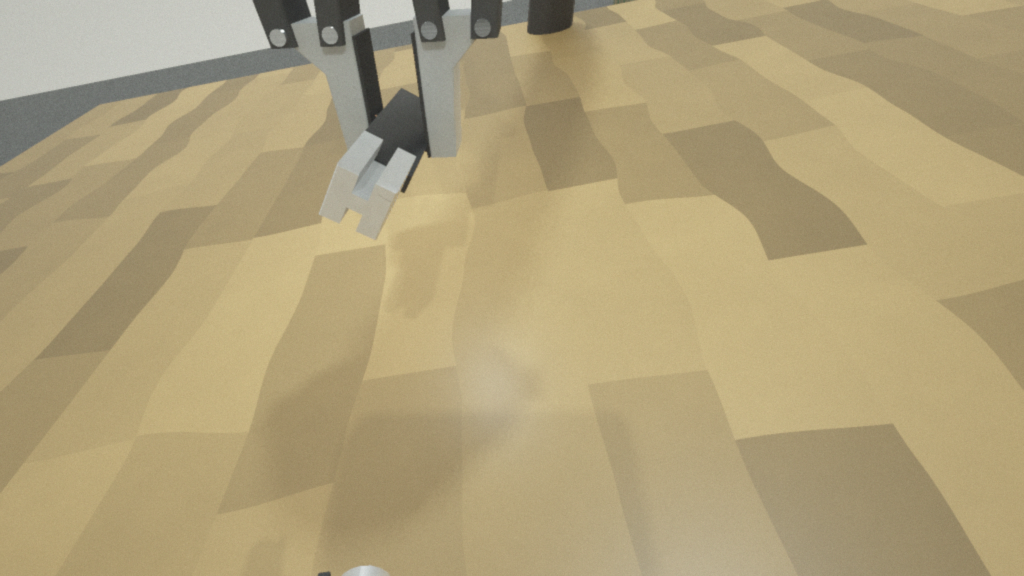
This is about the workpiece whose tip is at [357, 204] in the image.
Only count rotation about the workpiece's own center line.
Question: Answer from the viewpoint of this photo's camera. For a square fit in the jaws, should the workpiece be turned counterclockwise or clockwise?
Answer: counterclockwise
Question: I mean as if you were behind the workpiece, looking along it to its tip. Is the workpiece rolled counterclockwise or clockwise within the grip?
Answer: counterclockwise
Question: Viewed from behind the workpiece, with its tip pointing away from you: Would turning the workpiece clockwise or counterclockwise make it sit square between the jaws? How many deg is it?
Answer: clockwise, 31.0°
